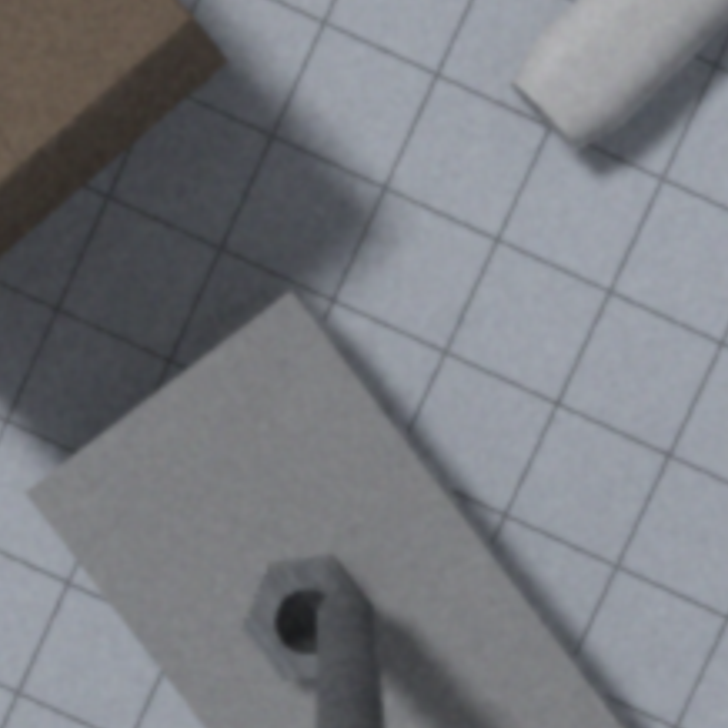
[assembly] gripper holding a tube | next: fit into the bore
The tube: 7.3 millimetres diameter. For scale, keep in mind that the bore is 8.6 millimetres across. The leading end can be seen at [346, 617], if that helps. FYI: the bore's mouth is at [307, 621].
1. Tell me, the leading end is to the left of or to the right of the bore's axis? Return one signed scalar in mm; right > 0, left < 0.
5.0
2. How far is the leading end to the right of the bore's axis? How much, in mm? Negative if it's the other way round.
5.0
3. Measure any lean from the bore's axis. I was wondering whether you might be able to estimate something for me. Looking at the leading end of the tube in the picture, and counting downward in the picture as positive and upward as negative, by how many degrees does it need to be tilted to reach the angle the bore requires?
+5°
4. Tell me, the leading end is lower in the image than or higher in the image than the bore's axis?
higher
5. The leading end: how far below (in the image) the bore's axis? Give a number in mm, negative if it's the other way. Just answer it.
-1.8
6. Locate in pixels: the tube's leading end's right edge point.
[375, 617]
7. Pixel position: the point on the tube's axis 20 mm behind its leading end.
[348, 669]
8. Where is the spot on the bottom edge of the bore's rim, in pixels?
[307, 654]
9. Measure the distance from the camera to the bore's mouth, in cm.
23.2 cm
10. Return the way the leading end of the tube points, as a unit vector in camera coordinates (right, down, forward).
[-0.01, -0.13, 0.99]
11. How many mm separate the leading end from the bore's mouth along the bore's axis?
Hard to tell from nearly end-on: probably 0 to 9 mm. A look from the side would help.
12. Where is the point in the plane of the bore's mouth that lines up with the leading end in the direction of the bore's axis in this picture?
[347, 607]
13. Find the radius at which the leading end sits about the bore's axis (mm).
5.3
